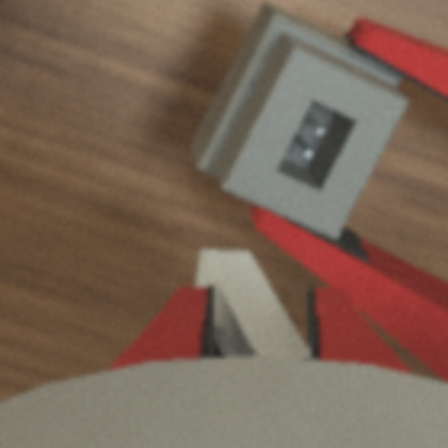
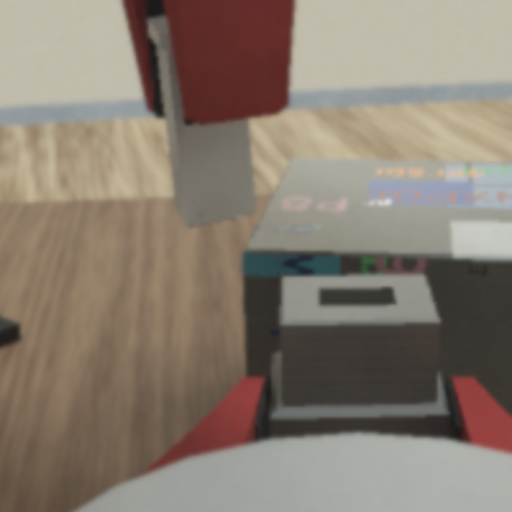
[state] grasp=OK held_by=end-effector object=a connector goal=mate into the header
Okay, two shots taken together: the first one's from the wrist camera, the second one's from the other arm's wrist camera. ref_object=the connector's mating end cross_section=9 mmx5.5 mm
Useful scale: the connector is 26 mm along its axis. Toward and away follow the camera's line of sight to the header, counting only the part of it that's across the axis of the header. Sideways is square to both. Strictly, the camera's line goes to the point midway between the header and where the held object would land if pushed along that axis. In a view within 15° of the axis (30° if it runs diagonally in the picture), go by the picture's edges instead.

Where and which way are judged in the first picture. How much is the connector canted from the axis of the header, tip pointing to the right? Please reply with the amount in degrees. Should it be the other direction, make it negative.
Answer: -5

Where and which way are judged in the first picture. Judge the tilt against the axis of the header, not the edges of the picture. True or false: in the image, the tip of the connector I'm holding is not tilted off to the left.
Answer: False

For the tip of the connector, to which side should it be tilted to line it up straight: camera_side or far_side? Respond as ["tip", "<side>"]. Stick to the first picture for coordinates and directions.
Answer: ["tip", "far_side"]

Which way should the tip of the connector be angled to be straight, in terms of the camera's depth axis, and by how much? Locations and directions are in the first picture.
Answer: Away from the camera, 10°

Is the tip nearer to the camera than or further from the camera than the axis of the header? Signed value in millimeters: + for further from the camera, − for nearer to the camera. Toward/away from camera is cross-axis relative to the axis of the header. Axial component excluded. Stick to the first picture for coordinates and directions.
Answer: 7.5

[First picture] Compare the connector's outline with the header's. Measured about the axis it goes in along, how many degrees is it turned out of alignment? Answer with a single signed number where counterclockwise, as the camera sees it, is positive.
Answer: +20 degrees

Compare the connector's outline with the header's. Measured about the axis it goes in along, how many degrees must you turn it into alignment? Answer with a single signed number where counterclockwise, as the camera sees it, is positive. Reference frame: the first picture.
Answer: -20 degrees

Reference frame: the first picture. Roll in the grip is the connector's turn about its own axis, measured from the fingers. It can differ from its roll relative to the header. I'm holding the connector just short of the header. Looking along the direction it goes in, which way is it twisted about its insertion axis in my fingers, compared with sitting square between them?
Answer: Clockwise

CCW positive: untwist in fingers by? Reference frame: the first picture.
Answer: +8°

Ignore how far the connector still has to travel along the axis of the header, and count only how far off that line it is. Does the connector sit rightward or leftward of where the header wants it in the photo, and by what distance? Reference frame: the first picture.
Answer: Leftward, 16.6 mm

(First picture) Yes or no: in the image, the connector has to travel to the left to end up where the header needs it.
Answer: No
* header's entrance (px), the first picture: (316, 146)
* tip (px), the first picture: (219, 285)
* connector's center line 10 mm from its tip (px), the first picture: (241, 328)
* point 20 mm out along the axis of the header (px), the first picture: (348, 194)
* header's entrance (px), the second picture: (356, 296)
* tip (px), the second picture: (216, 212)
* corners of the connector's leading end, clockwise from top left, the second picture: (176, 210), (243, 196), (256, 214), (187, 229)
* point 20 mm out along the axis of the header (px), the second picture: (357, 139)
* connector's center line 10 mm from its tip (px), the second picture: (208, 140)
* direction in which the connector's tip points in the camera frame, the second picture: [0.04, 0.90, 0.43]
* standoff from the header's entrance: 9.5 mm
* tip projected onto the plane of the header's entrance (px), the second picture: (218, 283)
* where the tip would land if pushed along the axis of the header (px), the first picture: (211, 257)
